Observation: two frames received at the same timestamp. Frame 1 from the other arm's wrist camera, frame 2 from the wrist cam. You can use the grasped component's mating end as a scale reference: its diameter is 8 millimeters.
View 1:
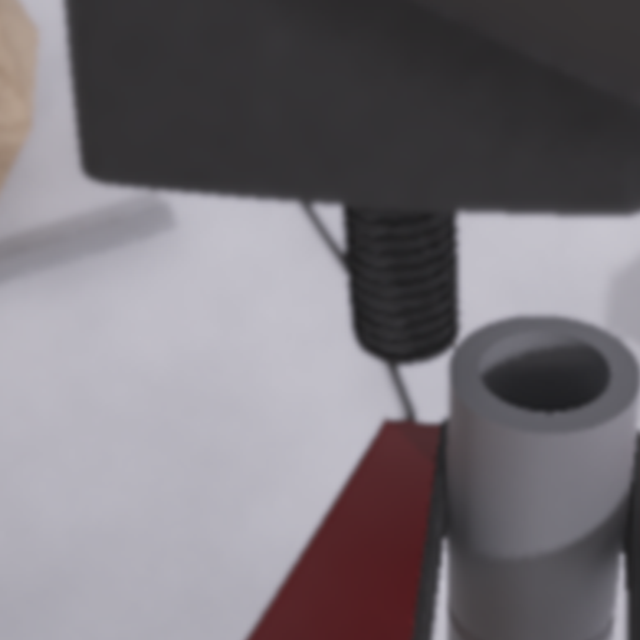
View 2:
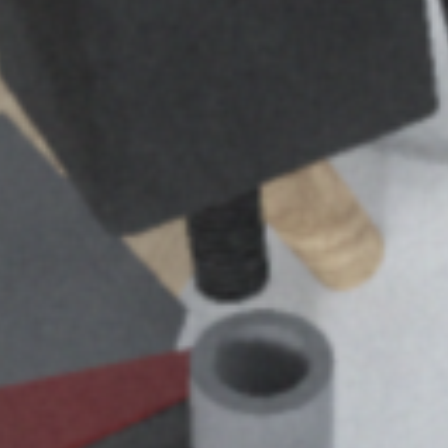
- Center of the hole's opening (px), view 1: (545, 371)
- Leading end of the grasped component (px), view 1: (406, 332)
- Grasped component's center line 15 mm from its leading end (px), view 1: (397, 162)
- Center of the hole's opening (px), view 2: (262, 359)
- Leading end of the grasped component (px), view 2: (232, 279)
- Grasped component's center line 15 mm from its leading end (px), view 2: (216, 156)
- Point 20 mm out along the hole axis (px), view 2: (258, 186)
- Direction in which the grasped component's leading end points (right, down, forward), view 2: [0.10, 0.90, 0.41]
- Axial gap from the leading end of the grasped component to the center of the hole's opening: 1.1 mm
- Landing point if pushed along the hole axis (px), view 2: (232, 288)
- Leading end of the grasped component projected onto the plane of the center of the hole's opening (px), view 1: (406, 344)
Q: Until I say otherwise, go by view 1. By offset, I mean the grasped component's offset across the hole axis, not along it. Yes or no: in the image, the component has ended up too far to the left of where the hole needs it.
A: Yes
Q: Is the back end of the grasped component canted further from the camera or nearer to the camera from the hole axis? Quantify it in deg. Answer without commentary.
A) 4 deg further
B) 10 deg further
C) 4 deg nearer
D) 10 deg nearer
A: C
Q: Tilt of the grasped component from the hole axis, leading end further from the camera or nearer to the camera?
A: Further
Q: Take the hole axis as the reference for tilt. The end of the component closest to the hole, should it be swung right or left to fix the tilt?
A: It should be swung left.
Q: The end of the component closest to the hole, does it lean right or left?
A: It leans right.
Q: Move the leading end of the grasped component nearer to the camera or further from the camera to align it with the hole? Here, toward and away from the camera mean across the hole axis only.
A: Nearer
